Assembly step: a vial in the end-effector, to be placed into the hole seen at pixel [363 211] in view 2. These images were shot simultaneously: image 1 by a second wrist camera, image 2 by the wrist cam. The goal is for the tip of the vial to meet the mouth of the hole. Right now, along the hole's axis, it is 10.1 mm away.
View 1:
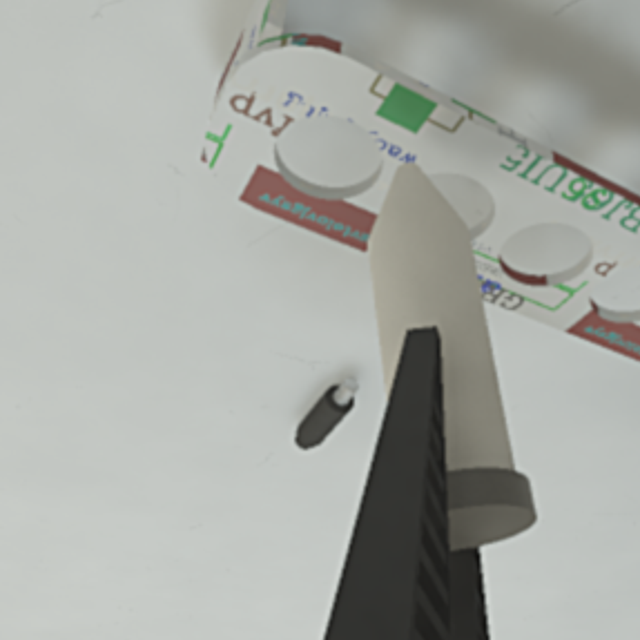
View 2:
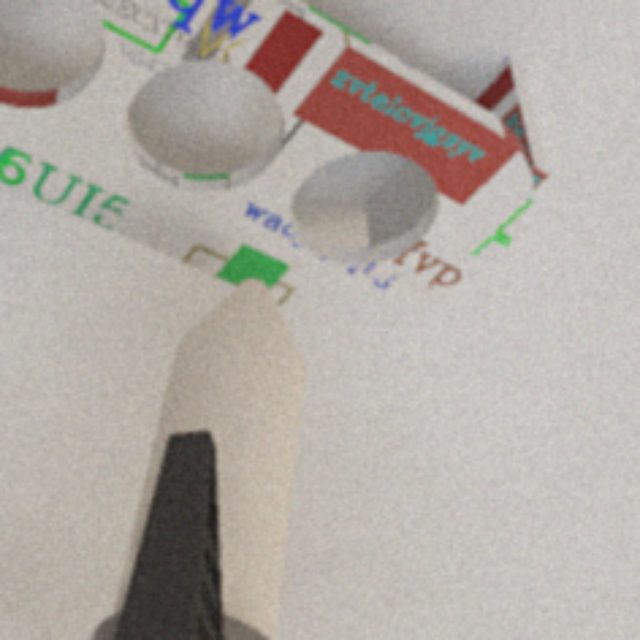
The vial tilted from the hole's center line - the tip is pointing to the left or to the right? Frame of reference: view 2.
Right

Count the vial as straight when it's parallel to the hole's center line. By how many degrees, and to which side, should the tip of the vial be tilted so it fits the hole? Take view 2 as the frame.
7° to the left

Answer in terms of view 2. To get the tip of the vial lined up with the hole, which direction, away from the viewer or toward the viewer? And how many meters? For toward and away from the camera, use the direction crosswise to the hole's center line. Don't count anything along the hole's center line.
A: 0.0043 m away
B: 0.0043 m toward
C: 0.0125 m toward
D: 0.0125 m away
B

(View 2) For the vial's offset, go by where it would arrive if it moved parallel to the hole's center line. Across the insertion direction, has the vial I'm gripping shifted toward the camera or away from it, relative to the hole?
It has shifted away from the camera.

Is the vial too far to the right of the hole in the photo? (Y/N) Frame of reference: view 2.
N

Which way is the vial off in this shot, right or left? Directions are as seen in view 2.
It's off to the left.

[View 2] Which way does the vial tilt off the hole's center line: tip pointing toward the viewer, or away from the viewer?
Away

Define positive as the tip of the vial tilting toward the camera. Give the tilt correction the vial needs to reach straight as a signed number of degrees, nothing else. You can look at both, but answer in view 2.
7
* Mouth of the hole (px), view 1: (328, 159)
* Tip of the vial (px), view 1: (407, 170)
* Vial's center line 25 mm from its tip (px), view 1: (425, 282)
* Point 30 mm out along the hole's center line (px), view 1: (316, 274)
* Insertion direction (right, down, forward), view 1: [0.00, -0.83, 0.55]
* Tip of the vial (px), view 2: (253, 291)
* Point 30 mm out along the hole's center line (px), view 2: (380, 368)
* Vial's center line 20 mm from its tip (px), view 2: (236, 386)
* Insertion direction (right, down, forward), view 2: [0.00, -0.83, 0.55]
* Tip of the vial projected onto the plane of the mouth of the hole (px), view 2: (252, 242)
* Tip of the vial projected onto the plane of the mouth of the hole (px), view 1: (409, 134)

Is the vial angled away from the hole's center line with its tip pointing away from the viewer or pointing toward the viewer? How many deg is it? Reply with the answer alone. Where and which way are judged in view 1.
5° toward

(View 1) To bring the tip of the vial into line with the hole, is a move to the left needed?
Yes

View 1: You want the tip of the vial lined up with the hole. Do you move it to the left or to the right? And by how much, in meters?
0.0153 m left
